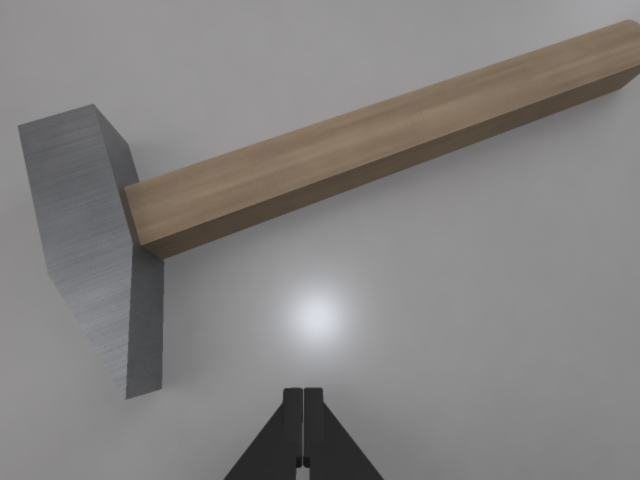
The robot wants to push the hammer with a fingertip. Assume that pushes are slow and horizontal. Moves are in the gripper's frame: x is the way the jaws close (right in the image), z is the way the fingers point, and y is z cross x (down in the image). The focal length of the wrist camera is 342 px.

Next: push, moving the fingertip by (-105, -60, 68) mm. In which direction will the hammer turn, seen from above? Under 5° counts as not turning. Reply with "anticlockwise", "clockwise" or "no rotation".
clockwise

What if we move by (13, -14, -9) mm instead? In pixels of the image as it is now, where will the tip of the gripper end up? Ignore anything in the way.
(345, 389)

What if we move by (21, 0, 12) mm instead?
(359, 362)

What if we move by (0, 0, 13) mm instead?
(303, 361)

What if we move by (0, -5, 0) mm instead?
(303, 384)
